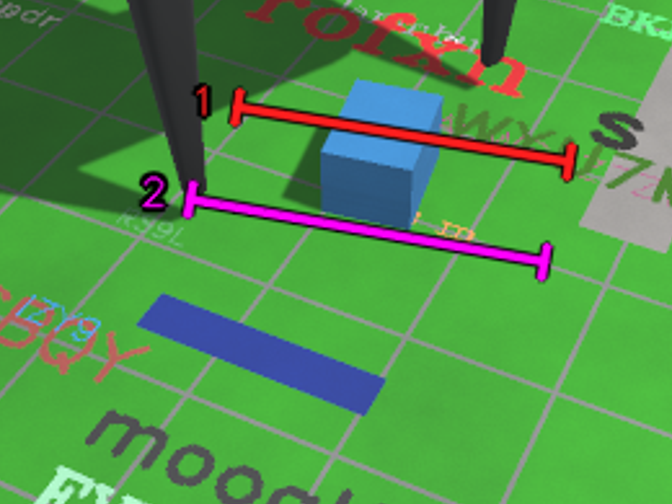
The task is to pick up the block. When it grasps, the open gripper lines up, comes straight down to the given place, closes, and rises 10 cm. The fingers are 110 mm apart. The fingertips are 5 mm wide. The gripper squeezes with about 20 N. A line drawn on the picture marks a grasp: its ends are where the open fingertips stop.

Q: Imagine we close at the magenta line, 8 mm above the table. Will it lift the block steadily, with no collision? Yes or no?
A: No
